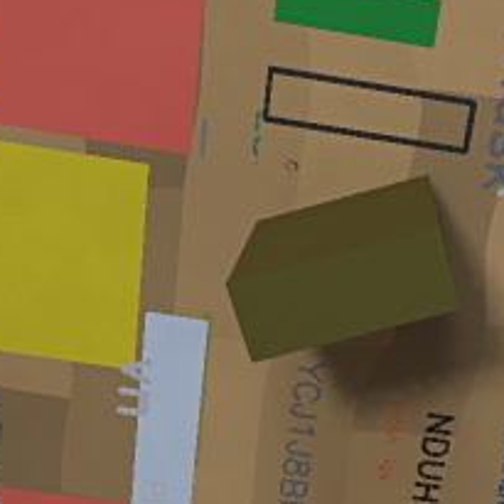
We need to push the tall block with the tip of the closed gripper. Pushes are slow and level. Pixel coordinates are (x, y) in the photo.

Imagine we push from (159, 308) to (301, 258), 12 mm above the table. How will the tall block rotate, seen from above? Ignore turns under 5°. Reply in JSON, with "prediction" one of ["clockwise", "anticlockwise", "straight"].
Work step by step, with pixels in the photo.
In the photo, it goes mostly right.
The center of mass is at (348, 260). Projected to the push's height, it's at (350, 241).
The push's line passes through the center of mass.
Pushing right, through the center of mass, slides it with almost no turn.
Answer: {"prediction": "straight"}
